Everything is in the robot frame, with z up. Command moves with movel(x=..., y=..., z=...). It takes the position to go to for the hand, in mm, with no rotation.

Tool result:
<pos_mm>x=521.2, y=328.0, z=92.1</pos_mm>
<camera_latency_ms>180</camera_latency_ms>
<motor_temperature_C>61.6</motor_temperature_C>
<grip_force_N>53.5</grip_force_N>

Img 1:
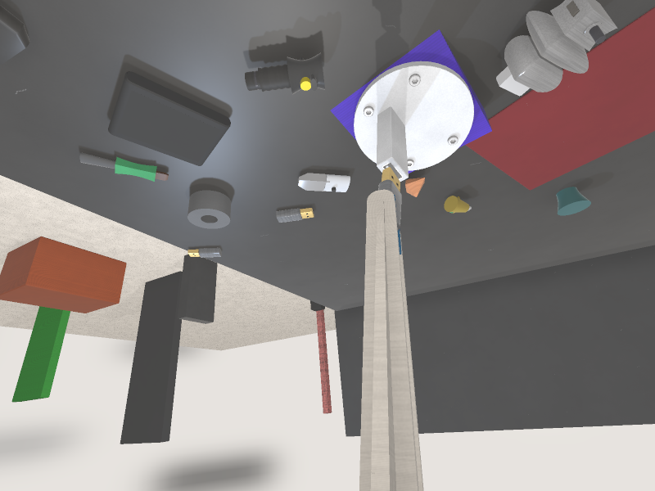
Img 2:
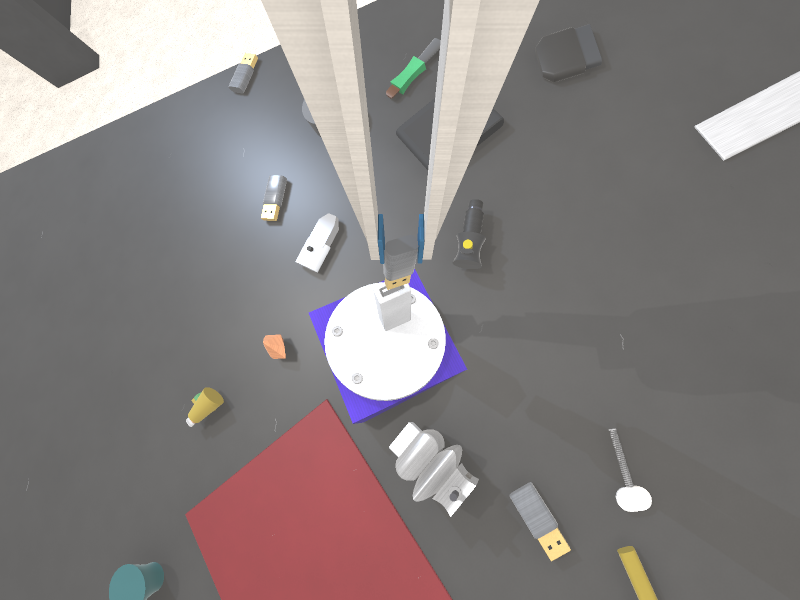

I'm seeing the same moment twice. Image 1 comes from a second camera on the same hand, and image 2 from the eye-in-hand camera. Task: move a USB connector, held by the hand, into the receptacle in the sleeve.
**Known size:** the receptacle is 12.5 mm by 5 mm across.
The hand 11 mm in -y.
movel(x=521.2, y=317.0, z=92.1)
